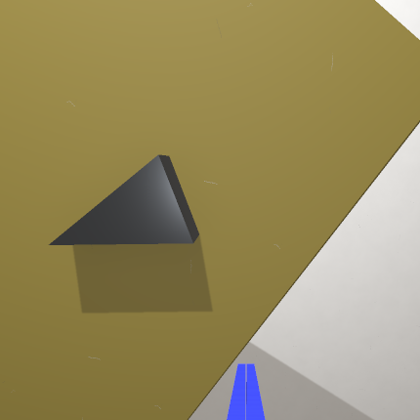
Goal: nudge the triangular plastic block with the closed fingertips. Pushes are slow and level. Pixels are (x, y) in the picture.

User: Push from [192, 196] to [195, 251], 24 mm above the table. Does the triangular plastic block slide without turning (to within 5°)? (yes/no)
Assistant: no
